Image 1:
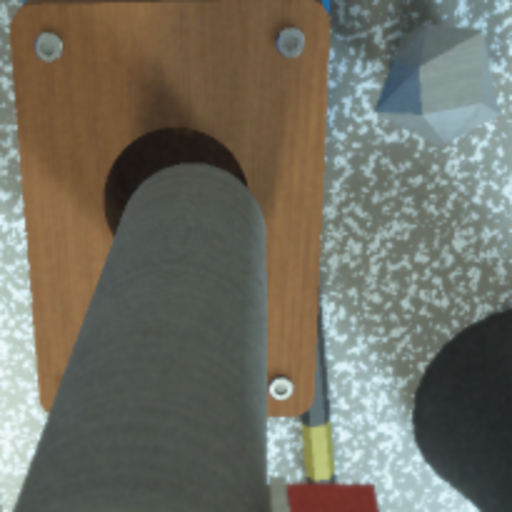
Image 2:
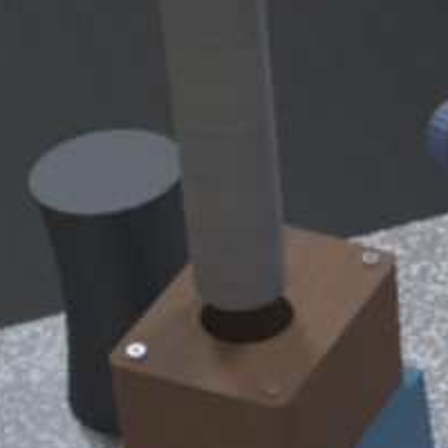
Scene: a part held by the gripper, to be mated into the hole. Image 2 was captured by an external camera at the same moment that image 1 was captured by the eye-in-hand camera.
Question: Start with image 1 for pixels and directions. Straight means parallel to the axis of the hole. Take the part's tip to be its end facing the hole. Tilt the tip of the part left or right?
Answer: Left

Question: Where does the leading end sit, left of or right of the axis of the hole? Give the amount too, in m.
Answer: 0.0028 m right

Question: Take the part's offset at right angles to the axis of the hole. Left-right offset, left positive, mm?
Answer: -2.8 mm

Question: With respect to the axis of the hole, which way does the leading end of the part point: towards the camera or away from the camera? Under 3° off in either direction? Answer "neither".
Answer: neither

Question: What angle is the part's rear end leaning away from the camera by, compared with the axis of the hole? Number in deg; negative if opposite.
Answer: -2.1

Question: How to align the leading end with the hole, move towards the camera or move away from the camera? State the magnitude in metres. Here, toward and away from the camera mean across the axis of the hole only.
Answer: 0.0031 m towards

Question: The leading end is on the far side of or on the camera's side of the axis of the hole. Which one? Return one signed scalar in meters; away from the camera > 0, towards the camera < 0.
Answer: 0.0031
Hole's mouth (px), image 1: (176,202)
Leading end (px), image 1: (192,238)
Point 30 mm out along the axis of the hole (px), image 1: (170,269)
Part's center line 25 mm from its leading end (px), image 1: (183,291)
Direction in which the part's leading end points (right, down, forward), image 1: [0.07, -0.50, 0.86]
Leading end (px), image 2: (240,280)
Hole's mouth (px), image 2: (246,315)
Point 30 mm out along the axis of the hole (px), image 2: (234,208)
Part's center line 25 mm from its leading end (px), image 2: (231,193)
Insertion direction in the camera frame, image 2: [-0.04, 0.72, 0.69]
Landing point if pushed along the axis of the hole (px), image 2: (243,305)
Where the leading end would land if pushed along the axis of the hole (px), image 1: (193,223)
